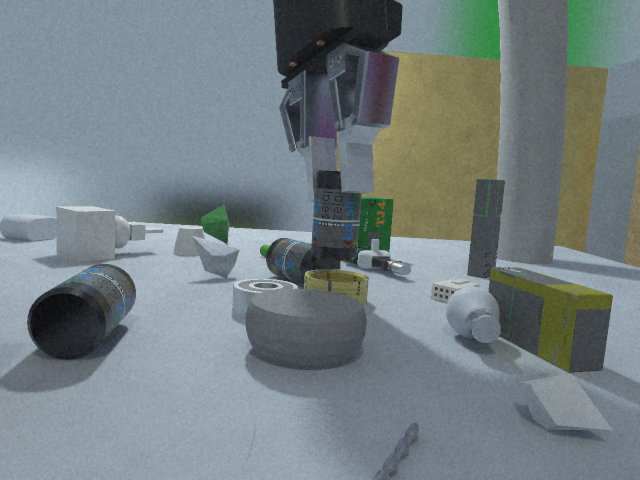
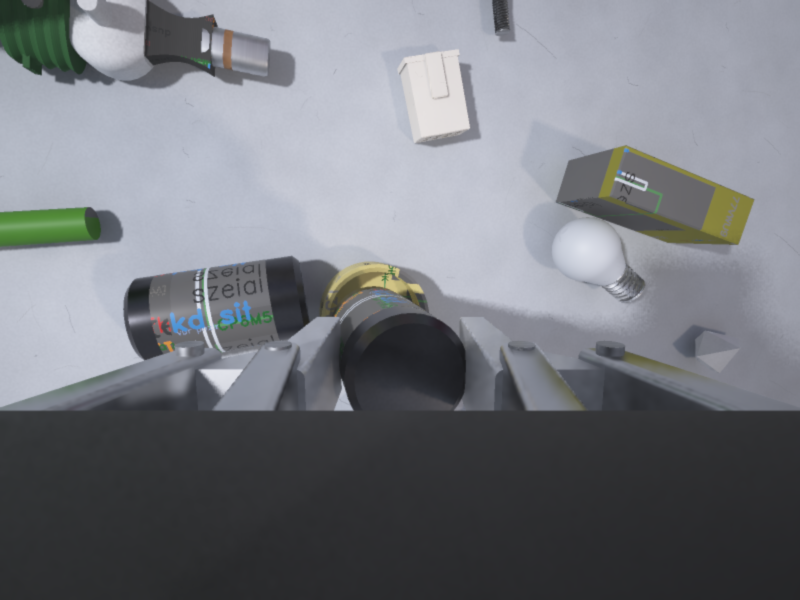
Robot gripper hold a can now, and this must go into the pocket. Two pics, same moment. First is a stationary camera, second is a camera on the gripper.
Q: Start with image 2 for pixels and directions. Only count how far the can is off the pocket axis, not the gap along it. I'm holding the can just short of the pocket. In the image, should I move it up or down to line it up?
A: up

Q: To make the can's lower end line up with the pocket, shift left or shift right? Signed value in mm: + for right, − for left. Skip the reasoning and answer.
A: +3.7

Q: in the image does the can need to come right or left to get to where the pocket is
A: right
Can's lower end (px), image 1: (333, 257)
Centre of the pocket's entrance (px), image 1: (336, 275)
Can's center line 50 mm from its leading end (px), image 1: (338, 179)
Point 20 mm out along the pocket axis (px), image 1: (338, 244)
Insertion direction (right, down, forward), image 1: [-0.06, 0.99, 0.13]
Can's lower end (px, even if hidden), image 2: (371, 327)
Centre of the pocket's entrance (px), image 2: (376, 318)
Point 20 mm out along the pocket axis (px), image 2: (387, 330)
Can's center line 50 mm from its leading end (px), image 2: (405, 371)
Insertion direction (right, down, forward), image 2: [-0.22, -0.15, 0.96]
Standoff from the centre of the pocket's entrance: 11.3 mm
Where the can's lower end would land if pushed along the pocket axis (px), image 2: (367, 321)
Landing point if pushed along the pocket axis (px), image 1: (332, 274)
